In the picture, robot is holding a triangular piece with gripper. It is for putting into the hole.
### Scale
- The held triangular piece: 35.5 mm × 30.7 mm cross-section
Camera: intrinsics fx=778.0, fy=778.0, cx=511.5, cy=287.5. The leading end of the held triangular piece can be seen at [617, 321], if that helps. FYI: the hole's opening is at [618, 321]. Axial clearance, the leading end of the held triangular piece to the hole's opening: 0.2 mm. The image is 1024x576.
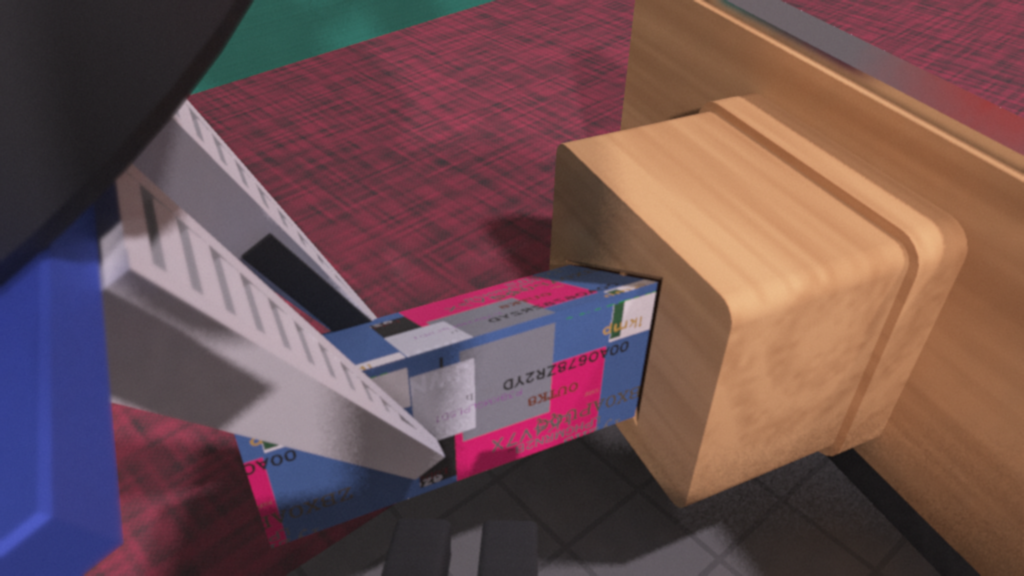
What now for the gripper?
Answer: It's lined up and straight, so slide it straight in.

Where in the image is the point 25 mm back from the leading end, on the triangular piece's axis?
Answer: [504, 357]

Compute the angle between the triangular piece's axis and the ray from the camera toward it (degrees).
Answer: 64

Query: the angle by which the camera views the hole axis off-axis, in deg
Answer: 64

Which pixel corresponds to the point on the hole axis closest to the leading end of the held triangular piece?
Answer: [617, 321]

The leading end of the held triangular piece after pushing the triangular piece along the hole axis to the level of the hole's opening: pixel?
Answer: [618, 321]

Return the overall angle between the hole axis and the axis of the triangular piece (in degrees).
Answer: 0

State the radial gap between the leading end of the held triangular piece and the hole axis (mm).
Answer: 0
